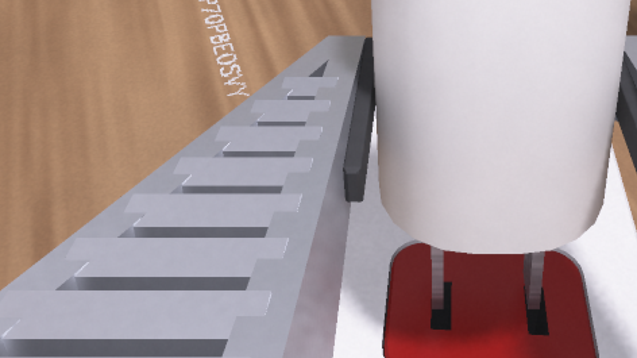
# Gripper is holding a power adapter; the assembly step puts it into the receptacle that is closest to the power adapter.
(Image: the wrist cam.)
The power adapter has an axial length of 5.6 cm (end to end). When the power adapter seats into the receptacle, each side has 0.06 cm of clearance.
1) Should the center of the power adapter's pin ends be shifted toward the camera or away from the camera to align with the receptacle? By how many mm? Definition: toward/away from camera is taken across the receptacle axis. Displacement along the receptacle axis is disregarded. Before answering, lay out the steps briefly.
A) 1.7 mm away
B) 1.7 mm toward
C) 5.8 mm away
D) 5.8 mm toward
Tip at (484, 292), receptacle at (488, 307)
Gap along the axis ≈ 0.6 mm
Pushed straight in, it lands at (483, 295)
Its miss has a component of 10.9 px away from the camera
Scale that way ≈ 6.26 px/mm
Offset = 10.9 / 6.26 = 1.7 mm
Final answer: B

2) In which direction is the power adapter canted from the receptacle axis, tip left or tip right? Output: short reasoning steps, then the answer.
Tip at (484, 292)
30 mm back along its center line: (491, 109)
If it were straight, that would be at (506, 117)
The difference has a component of 15.7 px left
At about 8.61 px/mm, that's 15.7 / 8.61 = 1.8 mm
Its tail end leans asin(1.8 / 30) = 3° that way, so its tip points right
Final answer: right

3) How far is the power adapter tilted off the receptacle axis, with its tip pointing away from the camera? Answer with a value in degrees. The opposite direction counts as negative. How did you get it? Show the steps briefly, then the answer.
Tip at (484, 292)
30 mm back along its center line: (491, 109)
If it were straight, that would be at (506, 117)
The difference has a component of 6.0 px away from the camera
At about 5.32 px/mm, that's 6.0 / 5.32 = 1.1 mm
Its tail end leans asin(1.1 / 30) = 2° that way, so its tip points toward the camera
Final answer: -2
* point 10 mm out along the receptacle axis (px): (495, 255)
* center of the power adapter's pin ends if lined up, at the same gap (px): (489, 304)
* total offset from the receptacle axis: 2.0 mm
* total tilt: 4 degrees
